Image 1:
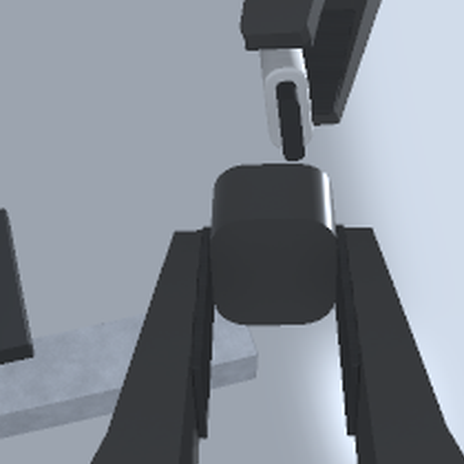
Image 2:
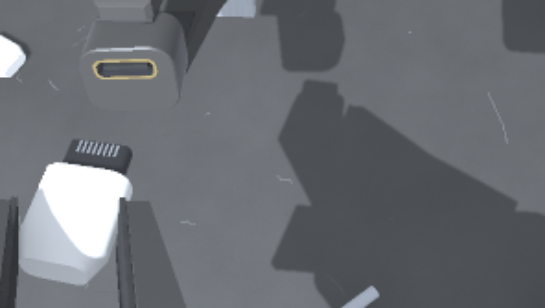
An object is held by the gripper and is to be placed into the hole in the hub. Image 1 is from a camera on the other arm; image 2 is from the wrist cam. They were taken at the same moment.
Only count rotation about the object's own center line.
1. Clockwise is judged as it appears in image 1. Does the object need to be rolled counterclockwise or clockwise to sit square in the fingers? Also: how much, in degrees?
counterclockwise, 11.3 degrees
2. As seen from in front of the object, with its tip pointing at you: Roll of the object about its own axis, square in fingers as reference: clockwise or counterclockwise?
clockwise
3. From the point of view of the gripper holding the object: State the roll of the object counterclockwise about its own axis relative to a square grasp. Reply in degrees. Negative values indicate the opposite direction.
11.3
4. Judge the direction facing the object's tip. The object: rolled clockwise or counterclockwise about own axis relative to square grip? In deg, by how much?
clockwise, 11.3 degrees
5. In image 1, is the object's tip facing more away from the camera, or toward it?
toward
